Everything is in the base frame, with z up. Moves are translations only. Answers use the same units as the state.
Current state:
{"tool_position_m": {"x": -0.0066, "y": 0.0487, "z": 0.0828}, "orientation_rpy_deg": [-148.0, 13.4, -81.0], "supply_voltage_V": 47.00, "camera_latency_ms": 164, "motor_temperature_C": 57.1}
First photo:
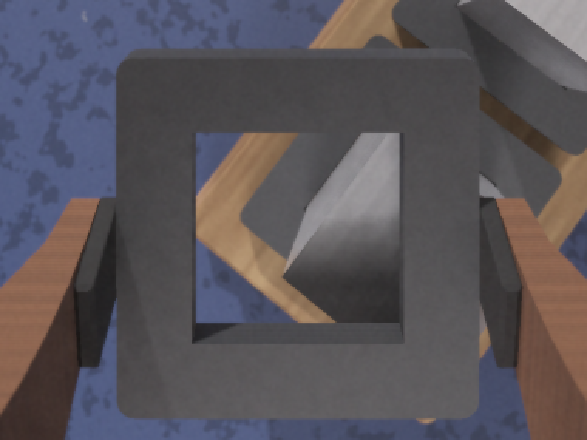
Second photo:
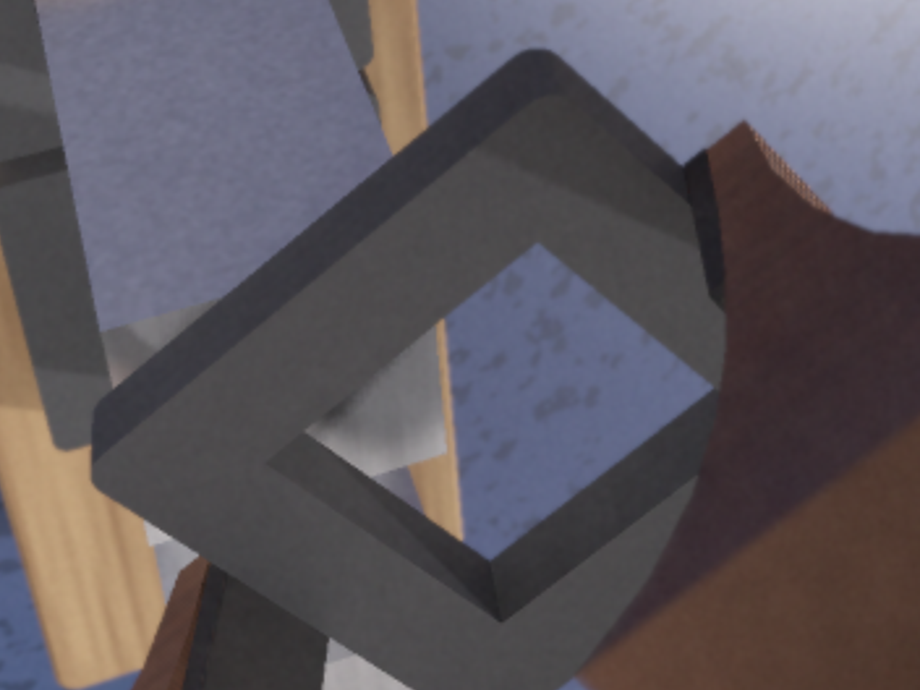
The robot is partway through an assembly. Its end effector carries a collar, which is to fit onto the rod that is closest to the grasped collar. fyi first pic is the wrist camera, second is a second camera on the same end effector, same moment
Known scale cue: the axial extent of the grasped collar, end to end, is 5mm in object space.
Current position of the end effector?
{"x": -0.0066, "y": 0.0487, "z": 0.0828}
